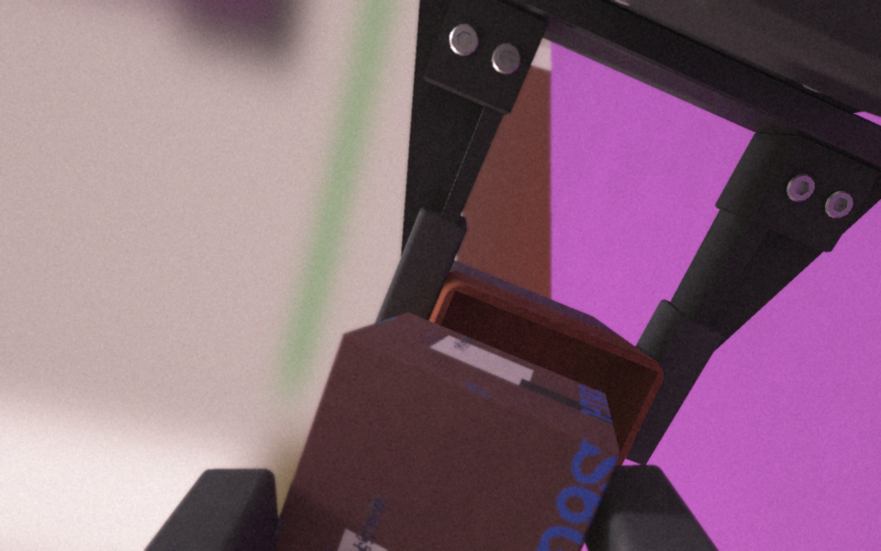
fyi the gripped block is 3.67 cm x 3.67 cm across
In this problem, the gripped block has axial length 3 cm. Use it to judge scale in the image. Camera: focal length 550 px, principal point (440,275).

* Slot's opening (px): (514,430)
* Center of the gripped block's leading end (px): (466,445)
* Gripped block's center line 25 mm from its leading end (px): (432,506)
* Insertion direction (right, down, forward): [-0.03, -0.14, 0.99]
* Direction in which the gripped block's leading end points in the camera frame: [0.23, -0.03, 0.97]
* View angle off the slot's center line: 25 degrees
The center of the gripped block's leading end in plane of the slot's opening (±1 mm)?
No
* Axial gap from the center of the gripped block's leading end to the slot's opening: 10 mm
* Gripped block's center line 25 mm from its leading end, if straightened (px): (480,529)
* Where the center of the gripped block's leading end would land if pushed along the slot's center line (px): (463,423)
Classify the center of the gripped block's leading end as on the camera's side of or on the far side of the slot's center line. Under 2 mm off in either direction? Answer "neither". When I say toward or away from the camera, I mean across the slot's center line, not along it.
Camera's side
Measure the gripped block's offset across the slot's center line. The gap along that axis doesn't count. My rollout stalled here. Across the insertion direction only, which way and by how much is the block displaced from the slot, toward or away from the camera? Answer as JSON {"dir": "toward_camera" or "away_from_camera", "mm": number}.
{"dir": "toward_camera", "mm": 4}
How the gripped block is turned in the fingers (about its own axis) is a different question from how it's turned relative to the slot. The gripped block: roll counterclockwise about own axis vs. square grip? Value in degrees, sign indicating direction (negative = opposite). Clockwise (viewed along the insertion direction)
-21
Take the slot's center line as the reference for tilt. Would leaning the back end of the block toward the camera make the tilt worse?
Yes
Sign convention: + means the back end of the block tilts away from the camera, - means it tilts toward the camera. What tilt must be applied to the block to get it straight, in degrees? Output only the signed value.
+10
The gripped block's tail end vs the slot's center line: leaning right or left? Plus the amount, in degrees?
Left, 13 degrees
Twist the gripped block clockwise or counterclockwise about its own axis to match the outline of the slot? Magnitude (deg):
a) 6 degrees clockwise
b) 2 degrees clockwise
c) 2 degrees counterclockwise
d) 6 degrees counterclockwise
b
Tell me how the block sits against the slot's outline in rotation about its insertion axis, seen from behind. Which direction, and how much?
Counterclockwise, 2 degrees
